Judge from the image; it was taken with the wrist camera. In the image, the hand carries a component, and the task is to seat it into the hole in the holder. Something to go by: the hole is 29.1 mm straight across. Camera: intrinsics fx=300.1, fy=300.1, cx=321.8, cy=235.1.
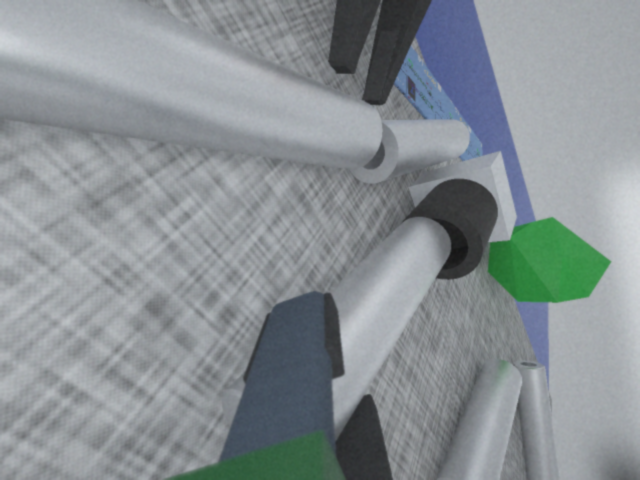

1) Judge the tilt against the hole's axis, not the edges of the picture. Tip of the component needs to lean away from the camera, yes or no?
No
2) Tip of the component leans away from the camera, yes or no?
Yes
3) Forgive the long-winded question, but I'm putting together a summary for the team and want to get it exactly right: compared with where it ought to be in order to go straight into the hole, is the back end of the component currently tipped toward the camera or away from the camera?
Toward
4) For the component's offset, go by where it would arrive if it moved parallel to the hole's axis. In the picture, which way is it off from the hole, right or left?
left
